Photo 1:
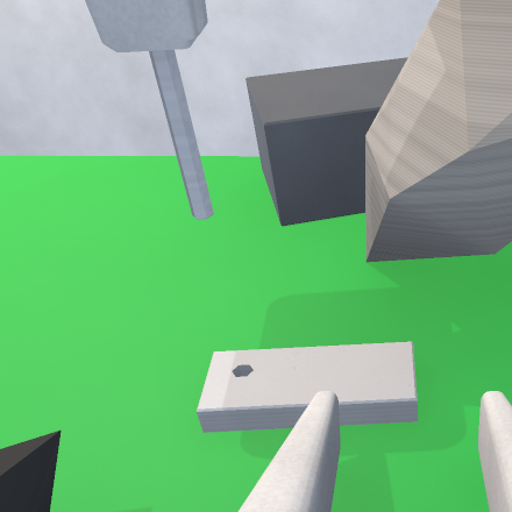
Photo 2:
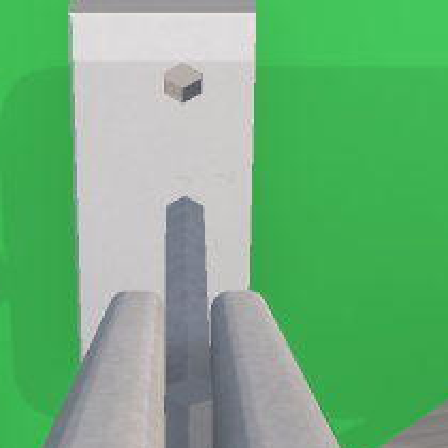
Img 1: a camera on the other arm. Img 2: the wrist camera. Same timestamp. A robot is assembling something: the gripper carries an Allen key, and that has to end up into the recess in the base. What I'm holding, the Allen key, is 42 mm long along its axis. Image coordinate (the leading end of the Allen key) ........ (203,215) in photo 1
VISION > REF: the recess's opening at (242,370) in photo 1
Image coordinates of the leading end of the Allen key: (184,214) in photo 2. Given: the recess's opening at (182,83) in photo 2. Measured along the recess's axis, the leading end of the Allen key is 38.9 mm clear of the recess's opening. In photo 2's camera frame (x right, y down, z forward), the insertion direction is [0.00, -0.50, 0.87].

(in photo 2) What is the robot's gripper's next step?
It's lined up and straight, so guide it straight in.

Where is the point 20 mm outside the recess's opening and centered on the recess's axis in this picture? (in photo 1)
(224,297)

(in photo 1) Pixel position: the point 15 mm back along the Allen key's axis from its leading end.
(183,138)

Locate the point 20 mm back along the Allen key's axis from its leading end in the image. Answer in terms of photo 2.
(186,305)

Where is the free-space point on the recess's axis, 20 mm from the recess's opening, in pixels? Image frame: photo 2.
(183,144)

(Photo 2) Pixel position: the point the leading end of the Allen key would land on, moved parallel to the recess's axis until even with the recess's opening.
(182,83)

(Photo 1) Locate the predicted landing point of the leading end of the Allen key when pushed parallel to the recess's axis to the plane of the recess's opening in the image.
(242,370)
